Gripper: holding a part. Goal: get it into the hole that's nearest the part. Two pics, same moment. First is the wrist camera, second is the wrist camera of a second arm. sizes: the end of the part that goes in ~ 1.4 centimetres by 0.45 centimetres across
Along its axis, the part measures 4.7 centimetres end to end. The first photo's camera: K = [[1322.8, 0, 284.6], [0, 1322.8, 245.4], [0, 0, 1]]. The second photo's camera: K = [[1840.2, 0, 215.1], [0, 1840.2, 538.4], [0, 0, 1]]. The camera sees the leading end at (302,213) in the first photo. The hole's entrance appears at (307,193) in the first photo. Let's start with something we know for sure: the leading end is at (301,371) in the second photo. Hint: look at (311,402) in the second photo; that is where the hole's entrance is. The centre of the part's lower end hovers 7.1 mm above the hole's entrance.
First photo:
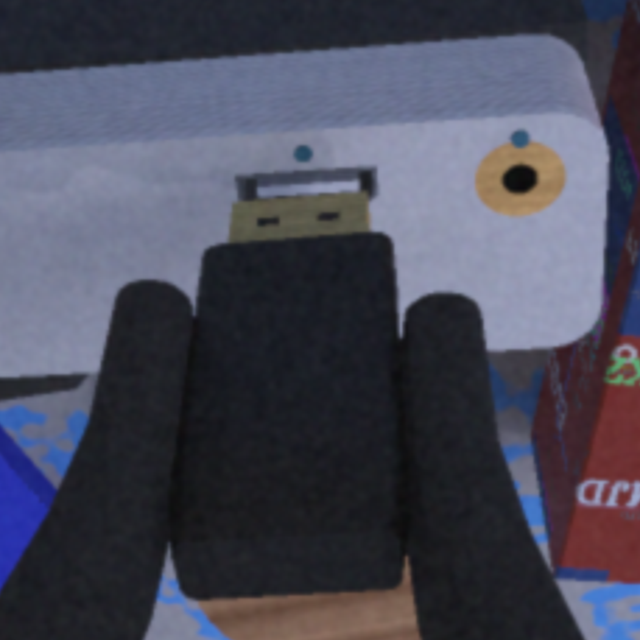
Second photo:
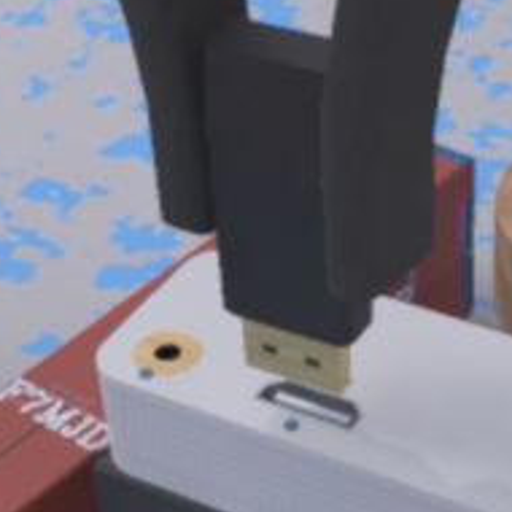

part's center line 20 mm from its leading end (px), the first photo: (296,337)
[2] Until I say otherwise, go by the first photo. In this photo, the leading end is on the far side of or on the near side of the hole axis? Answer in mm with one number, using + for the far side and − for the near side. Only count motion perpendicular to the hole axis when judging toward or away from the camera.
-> -2.3
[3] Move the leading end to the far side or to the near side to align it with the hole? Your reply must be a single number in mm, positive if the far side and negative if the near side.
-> +2.3
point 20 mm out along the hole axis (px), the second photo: (304,280)
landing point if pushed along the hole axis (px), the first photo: (303,175)
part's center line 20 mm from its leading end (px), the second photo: (292,243)
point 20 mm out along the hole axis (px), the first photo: (303,308)
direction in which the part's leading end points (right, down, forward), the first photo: [0.03, -0.59, 0.81]
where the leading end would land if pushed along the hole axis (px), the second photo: (304,413)
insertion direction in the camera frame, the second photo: [0.08, 0.71, 0.70]
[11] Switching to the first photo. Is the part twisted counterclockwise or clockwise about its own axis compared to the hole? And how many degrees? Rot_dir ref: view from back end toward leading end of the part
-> 1° counterclockwise
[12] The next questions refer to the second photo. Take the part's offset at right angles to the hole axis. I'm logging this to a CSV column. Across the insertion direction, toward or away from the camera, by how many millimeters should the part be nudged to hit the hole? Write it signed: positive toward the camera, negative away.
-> -2.1
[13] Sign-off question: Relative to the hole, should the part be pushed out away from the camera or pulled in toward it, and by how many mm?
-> Out away from the camera, 2.1 mm
